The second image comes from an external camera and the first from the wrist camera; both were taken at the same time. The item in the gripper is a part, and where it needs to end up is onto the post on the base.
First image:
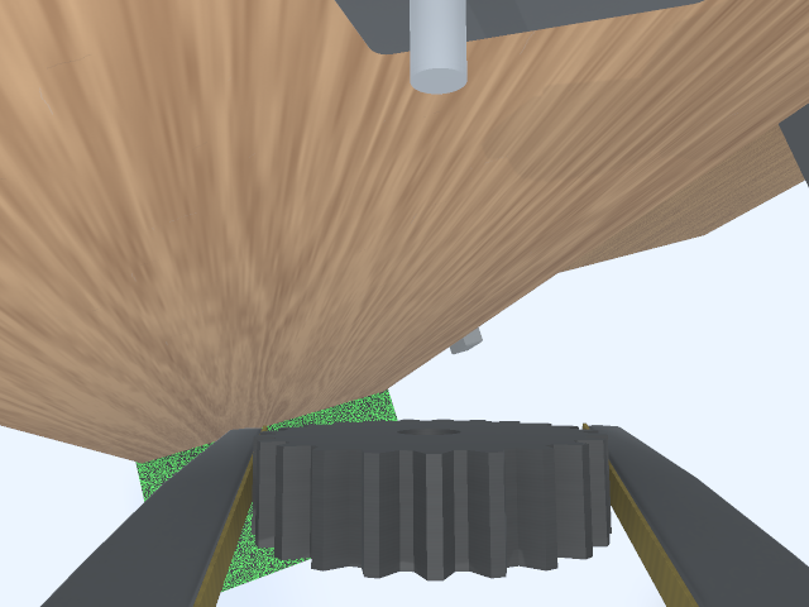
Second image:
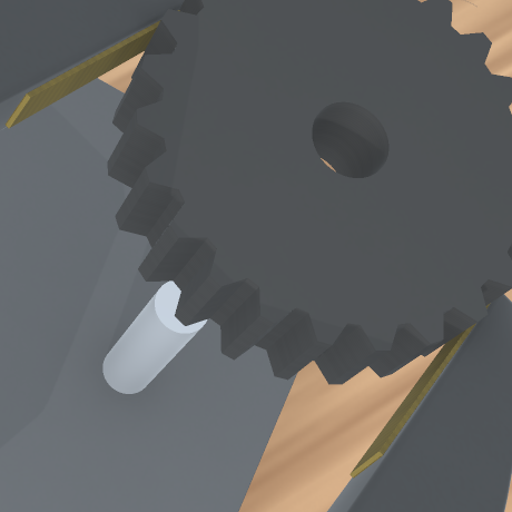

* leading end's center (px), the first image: (428, 431)
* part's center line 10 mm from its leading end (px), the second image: (338, 153)
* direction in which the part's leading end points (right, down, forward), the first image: [-0.01, -0.99, 0.11]
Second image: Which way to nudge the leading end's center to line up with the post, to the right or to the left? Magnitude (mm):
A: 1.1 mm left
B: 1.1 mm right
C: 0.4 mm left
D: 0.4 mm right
B
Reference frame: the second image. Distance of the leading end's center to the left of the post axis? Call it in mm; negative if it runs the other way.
1.1
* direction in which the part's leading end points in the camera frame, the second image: [-0.31, 0.29, 0.91]
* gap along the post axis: 58.1 mm
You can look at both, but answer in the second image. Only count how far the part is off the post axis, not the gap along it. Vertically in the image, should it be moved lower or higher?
Higher
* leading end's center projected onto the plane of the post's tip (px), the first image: (425, 69)
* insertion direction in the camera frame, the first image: [-0.01, -0.99, 0.11]
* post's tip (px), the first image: (438, 81)
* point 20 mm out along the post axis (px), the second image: (220, 262)
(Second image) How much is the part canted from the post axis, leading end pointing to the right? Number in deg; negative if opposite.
0
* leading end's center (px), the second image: (307, 187)
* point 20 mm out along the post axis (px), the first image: (440, 196)
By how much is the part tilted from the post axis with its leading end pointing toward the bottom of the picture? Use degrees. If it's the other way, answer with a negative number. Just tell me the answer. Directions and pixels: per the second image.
0
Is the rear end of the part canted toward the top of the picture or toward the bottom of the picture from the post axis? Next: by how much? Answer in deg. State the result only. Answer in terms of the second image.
0°
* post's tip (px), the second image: (182, 306)
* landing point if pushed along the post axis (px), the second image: (175, 333)
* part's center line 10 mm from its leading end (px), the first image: (429, 499)
